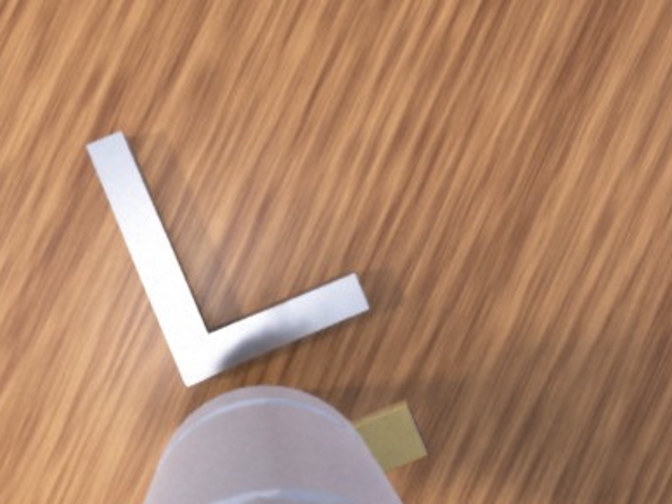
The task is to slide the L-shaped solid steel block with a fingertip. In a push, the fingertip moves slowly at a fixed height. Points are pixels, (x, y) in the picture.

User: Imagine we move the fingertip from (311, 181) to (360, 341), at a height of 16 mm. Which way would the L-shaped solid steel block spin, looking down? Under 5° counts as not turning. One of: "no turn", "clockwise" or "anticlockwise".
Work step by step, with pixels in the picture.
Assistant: In the picture, it goes mostly down.
The center of mass is at (206, 280).
The push's line passes right of the center of mass.
Pushing down, right of the center of mass, turns it clockwise.
Answer: clockwise
